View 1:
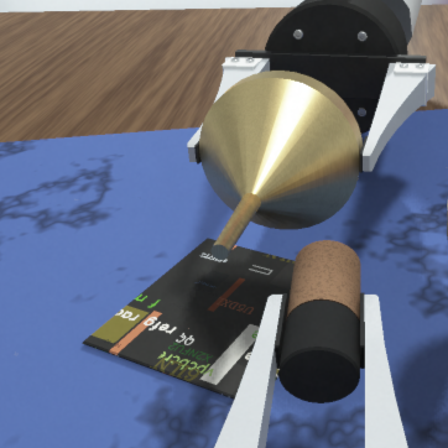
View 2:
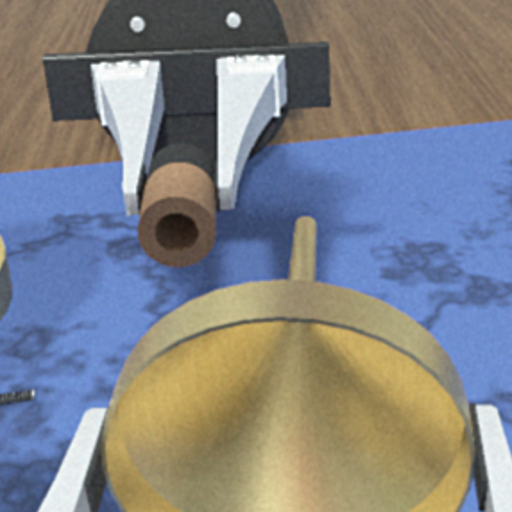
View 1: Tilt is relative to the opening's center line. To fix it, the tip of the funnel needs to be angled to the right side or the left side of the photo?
It needs to be angled to the right side.
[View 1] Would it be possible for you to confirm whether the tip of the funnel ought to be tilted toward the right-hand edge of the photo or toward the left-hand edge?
It ought to be tilted toward the right-hand edge.
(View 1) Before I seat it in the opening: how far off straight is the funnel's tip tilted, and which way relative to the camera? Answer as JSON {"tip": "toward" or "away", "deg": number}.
{"tip": "toward", "deg": 5}
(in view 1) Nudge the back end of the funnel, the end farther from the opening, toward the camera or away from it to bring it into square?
Toward the camera
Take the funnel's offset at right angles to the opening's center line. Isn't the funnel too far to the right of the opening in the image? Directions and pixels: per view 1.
No
